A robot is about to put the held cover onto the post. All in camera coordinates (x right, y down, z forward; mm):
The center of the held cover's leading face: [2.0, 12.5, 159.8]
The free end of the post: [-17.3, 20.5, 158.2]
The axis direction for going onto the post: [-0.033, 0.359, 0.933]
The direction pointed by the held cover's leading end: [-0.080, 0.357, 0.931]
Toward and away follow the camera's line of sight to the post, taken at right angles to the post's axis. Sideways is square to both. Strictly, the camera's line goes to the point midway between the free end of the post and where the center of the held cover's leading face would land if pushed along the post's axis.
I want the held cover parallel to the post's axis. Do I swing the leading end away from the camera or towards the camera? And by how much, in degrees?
0°

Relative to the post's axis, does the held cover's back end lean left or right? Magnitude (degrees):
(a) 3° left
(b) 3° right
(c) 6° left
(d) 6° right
b

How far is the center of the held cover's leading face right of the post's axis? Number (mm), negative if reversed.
19.7

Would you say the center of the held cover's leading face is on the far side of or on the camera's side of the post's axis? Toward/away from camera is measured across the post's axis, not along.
Far side
